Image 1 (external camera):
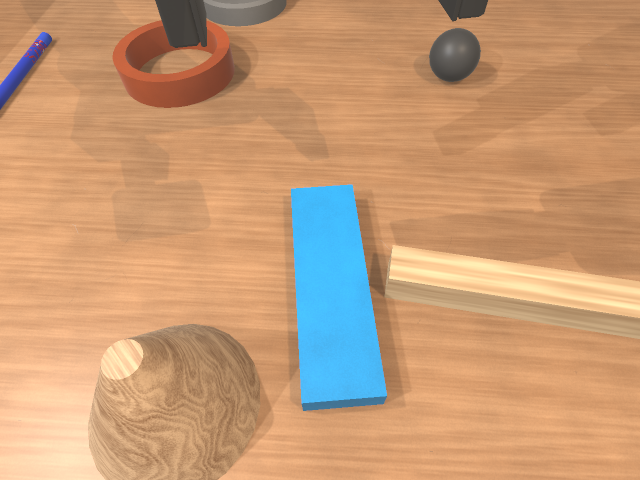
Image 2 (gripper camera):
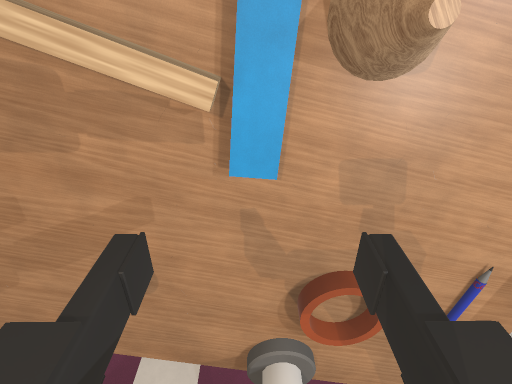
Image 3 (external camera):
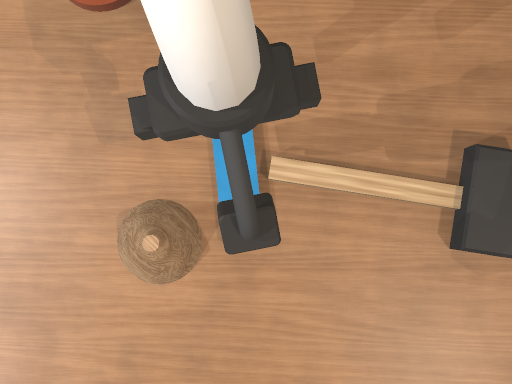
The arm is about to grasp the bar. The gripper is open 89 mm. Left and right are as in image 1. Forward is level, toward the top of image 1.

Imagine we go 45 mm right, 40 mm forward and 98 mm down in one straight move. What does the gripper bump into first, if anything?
Nothing
